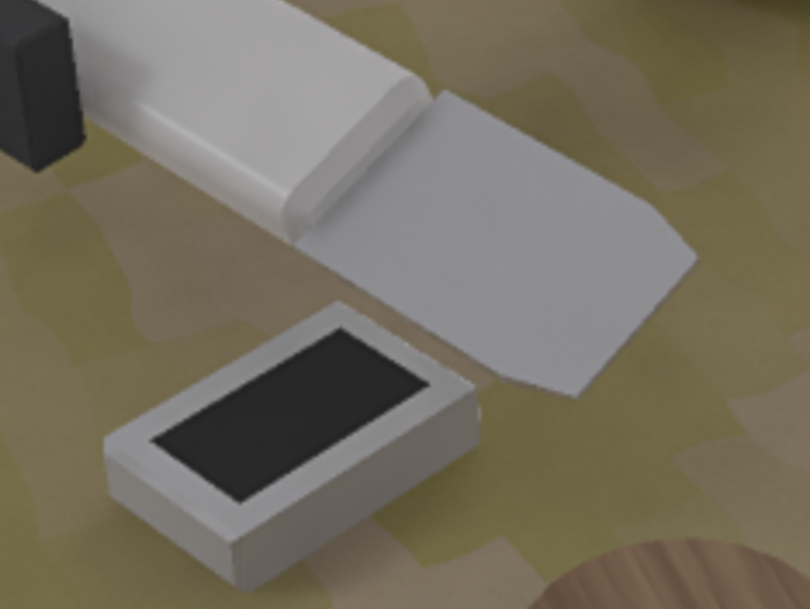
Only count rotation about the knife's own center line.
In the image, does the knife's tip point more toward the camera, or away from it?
Toward
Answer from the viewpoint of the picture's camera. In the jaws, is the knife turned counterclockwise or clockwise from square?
Counterclockwise
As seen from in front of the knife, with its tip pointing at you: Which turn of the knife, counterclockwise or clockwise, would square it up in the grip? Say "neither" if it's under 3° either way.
Clockwise
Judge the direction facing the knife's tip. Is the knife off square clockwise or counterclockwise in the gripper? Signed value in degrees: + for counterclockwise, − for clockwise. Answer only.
19.5
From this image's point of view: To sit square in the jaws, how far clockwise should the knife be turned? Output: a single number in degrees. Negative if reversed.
19.5
